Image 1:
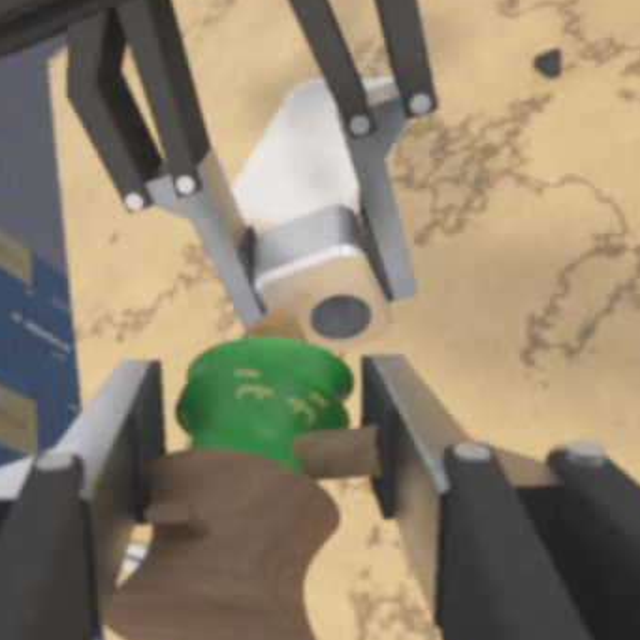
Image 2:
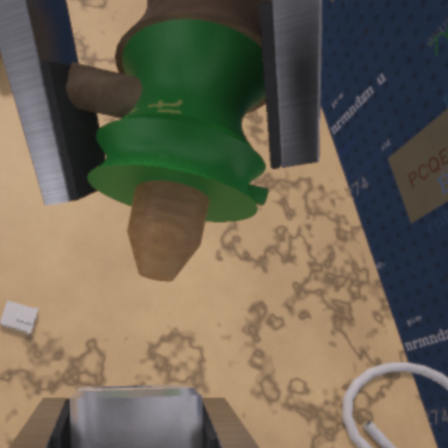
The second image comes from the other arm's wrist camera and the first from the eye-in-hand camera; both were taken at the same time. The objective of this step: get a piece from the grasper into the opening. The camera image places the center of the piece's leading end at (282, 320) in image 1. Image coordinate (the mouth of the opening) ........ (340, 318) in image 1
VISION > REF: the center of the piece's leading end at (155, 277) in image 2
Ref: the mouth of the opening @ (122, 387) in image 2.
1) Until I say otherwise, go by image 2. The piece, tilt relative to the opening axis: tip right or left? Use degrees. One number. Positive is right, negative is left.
-12.6
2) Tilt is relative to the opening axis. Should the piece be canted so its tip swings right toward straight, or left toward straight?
Right
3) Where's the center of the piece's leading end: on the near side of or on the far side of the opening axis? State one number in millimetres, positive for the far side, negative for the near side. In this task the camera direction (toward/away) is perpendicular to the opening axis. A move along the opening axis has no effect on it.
-27.4
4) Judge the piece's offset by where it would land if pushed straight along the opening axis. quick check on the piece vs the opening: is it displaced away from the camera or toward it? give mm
toward the camera, 27.4 mm
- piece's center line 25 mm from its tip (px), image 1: (261, 408)
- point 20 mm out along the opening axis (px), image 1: (348, 370)
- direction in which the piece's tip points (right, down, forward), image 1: [0.18, -0.71, 0.68]
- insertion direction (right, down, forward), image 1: [-0.02, -0.66, 0.75]
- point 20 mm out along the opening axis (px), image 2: (120, 313)
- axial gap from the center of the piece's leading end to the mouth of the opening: 24.7 mm
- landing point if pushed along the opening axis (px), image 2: (158, 390)
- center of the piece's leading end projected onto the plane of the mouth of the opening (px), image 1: (278, 254)
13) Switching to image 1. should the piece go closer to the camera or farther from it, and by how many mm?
farther from the camera, 24.7 mm
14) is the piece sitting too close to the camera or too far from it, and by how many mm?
too close to the camera, 24.7 mm
